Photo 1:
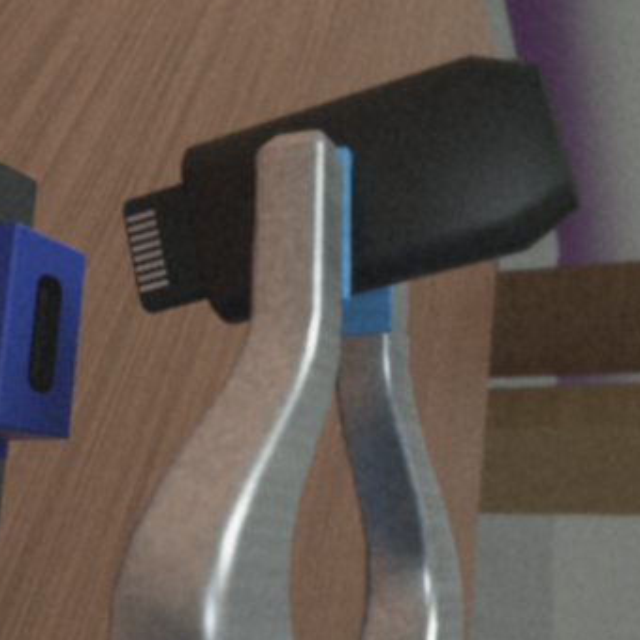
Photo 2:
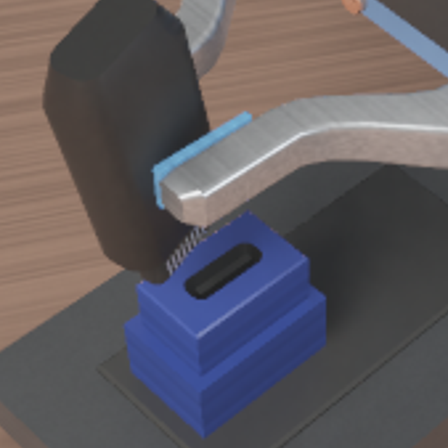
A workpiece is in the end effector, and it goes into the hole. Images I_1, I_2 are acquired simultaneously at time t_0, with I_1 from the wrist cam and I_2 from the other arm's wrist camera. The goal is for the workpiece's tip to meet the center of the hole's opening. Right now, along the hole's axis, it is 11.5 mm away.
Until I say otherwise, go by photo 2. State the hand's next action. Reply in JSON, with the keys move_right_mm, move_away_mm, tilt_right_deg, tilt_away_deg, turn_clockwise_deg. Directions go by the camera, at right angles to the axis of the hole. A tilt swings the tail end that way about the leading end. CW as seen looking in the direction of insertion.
{"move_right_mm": 6.6, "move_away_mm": 4.6, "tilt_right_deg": 6, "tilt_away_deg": 7, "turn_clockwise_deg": 13}
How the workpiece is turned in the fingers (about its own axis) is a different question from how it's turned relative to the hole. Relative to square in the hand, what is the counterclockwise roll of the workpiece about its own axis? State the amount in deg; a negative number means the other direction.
14
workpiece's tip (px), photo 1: (140, 256)
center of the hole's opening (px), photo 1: (45, 332)
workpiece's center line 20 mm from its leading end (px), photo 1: (302, 209)
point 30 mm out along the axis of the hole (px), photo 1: (291, 317)
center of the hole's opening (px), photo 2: (223, 270)
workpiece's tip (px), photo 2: (175, 248)
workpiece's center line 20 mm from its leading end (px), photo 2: (149, 168)
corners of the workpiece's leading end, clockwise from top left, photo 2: (189, 209), (215, 222), (161, 289), (135, 275)
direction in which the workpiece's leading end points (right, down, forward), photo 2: [-0.01, 0.53, 0.85]
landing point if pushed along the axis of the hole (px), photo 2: (181, 298)
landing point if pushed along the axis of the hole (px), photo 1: (53, 264)
